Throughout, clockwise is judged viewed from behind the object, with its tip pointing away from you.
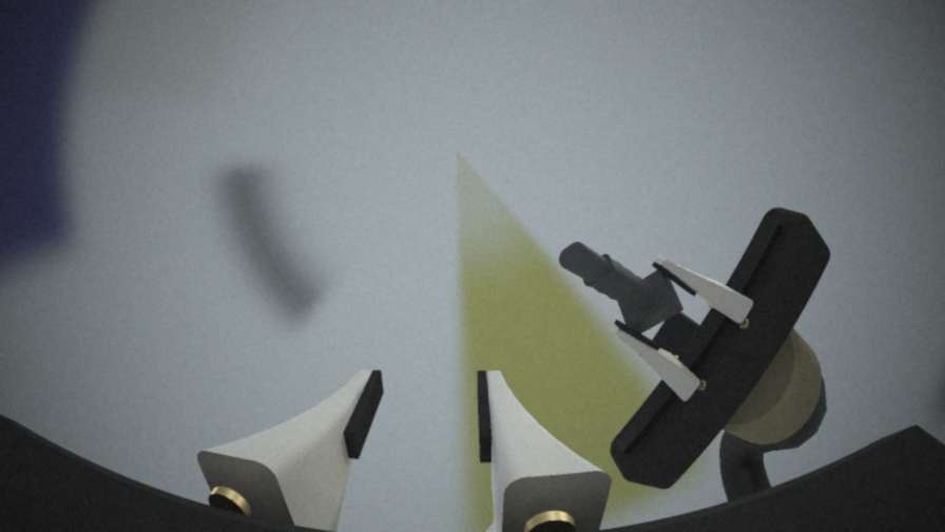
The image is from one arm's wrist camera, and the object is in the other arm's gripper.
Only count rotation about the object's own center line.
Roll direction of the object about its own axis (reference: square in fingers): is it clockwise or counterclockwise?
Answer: Counterclockwise

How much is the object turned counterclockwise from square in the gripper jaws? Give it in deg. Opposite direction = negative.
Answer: 29
